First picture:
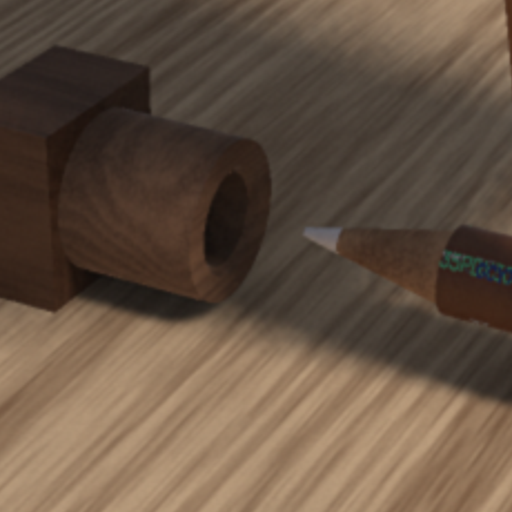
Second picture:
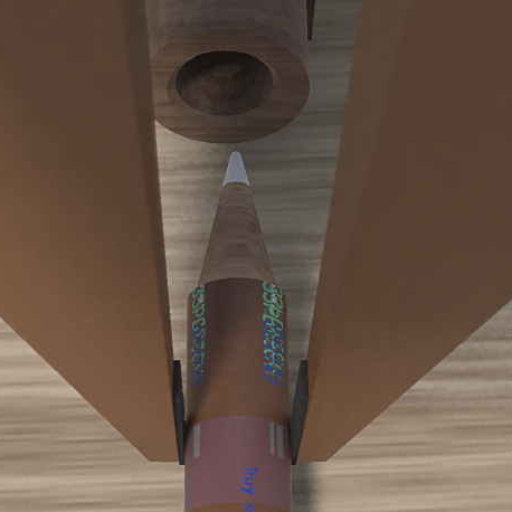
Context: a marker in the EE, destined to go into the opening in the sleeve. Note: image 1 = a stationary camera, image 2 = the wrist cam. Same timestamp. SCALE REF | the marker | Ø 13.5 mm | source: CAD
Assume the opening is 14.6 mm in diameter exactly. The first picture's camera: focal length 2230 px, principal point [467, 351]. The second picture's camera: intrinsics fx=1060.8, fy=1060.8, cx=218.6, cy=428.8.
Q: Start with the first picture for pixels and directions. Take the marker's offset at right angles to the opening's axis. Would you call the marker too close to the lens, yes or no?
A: No
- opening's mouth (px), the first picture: [231, 221]
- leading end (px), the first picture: [305, 232]
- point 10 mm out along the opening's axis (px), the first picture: [291, 236]
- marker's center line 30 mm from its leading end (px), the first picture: [492, 279]
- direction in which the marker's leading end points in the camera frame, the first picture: [-0.92, -0.24, 0.32]
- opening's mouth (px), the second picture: [224, 91]
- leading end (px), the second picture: [235, 154]
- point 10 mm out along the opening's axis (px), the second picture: [224, 147]
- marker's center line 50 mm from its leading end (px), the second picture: [238, 485]
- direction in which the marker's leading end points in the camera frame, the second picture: [0.00, -0.93, 0.37]
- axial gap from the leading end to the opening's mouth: 11.6 mm
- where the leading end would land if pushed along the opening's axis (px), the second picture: [235, 89]
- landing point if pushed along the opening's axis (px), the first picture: [236, 214]
